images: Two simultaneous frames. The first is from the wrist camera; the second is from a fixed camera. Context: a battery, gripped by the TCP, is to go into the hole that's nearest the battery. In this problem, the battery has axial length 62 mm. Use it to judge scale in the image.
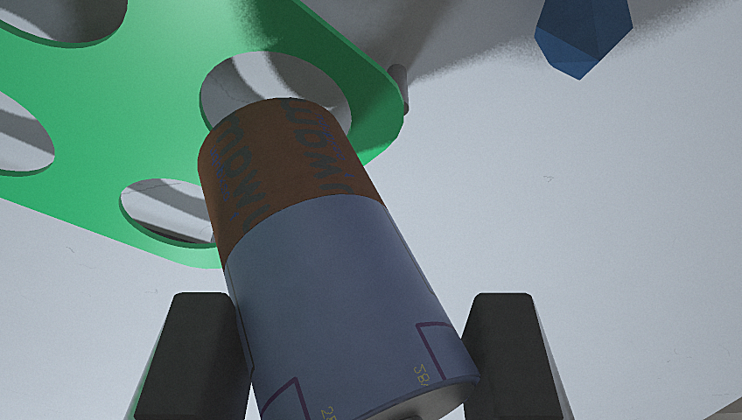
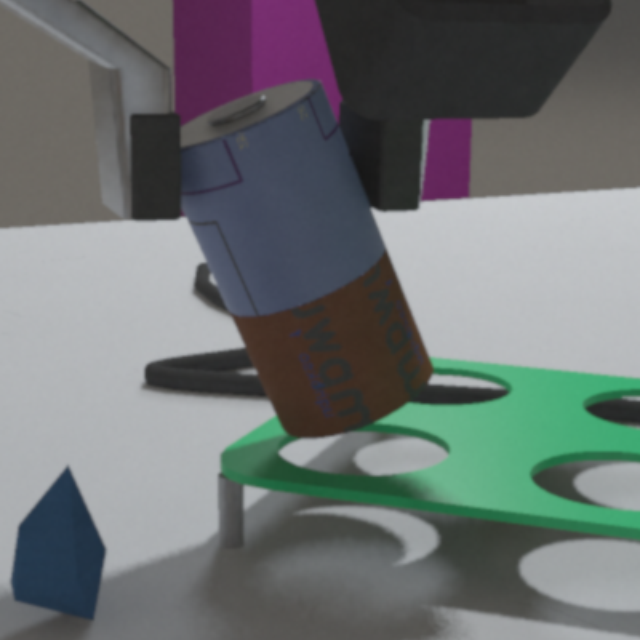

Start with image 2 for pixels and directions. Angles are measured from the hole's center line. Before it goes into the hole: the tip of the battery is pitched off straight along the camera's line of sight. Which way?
Away from the lens

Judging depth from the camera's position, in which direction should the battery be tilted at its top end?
Away from the camera's position

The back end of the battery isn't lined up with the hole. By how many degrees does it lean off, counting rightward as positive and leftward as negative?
-22°

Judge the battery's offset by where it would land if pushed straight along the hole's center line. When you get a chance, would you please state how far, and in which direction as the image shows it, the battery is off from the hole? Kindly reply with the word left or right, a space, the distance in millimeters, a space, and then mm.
left 1.5 mm

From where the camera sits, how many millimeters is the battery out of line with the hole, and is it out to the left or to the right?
1.5 mm, to the left

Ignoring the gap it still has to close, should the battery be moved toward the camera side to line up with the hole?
Yes
